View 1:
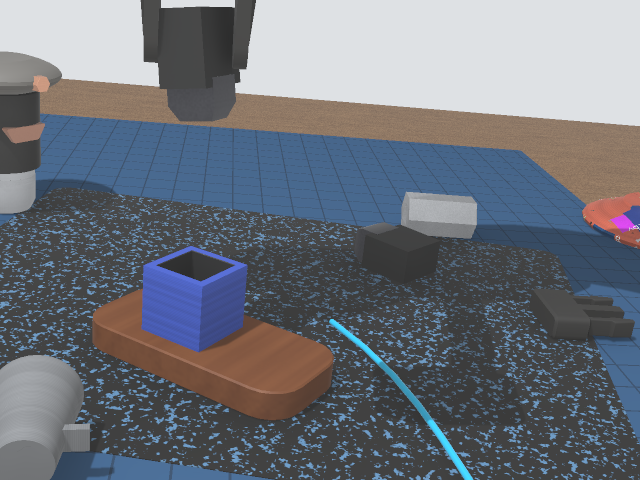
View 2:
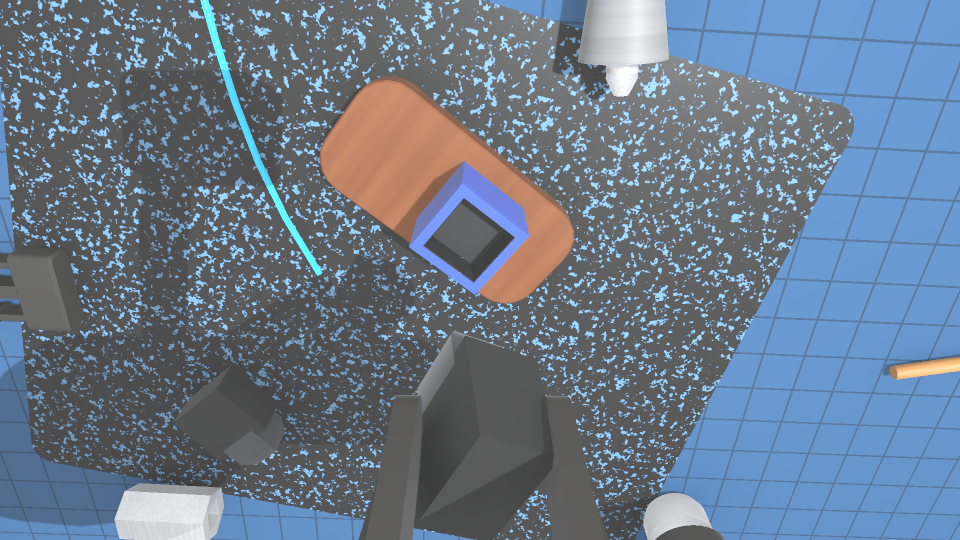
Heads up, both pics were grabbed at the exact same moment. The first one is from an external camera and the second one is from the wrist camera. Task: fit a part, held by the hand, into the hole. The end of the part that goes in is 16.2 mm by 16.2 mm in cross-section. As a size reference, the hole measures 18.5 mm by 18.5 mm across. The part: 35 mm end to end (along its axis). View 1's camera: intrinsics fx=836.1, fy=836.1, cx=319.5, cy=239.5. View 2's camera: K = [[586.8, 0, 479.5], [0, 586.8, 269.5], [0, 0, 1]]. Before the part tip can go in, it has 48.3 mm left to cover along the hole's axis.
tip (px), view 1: (203,119)
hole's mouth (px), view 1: (196,265)
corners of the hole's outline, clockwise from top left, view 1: (156,265), (192,250), (234,265), (200,281)
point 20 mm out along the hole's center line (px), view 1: (199,209)
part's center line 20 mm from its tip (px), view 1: (199,56)
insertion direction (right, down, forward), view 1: [-0.10, 0.93, 0.35]
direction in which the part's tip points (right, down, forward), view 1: [0.03, 0.97, 0.25]
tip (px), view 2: (465,356)
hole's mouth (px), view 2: (468,241)
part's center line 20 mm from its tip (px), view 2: (476,426)
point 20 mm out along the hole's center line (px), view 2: (467,272)
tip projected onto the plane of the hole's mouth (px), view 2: (468,263)
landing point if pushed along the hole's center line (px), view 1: (196,257)
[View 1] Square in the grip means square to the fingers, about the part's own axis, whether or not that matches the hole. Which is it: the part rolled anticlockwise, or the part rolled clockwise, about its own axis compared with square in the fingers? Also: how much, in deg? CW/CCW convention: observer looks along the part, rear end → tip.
27.0° clockwise
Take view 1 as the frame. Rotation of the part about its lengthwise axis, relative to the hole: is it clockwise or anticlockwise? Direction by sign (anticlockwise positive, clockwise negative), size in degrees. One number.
12.0
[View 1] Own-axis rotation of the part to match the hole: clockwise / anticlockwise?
clockwise
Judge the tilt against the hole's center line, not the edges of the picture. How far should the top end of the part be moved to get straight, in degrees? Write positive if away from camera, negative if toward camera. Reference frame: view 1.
-7.3°
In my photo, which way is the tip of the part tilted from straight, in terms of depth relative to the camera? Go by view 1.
Toward the camera
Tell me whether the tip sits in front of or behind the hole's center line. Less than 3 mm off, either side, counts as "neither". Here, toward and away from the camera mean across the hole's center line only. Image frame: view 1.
behind
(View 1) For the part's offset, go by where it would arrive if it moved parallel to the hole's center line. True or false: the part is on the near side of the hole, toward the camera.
False
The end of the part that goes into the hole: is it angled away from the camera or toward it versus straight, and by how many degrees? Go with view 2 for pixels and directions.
Toward the camera, 7.2°
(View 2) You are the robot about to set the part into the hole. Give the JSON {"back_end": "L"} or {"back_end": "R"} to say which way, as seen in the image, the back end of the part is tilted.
{"back_end": "R"}
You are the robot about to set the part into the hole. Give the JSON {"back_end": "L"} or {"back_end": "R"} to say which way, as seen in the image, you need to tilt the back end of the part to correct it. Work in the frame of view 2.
{"back_end": "L"}
